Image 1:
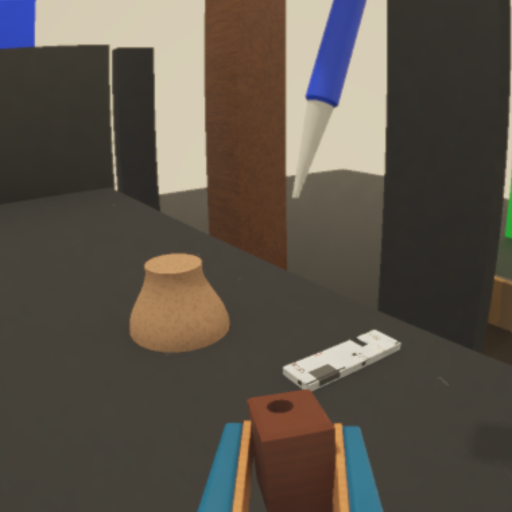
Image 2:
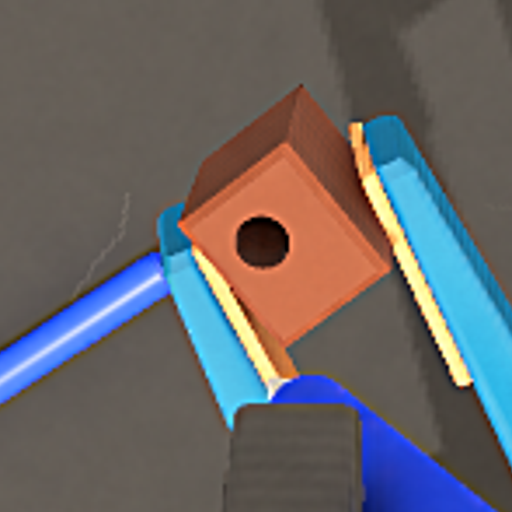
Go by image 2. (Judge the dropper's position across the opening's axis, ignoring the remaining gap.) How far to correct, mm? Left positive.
5.0 mm

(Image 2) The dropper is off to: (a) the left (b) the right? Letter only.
b

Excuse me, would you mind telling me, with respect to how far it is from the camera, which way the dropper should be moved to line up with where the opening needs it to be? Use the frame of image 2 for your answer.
Farther from the camera

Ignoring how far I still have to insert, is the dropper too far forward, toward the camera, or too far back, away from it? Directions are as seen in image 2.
It's too far forward.

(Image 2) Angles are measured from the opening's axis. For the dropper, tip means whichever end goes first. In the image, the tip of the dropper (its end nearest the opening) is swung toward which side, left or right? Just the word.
left

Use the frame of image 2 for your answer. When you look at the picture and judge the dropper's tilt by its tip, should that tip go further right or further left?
The tip should go further right.

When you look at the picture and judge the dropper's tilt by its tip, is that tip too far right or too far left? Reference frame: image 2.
The tip is too far left.

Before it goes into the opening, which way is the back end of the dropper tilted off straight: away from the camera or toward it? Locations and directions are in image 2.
The back end is tilted 17° toward the camera.

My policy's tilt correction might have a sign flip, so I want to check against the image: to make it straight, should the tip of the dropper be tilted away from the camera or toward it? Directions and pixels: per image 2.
The tip should be tilted toward the camera.
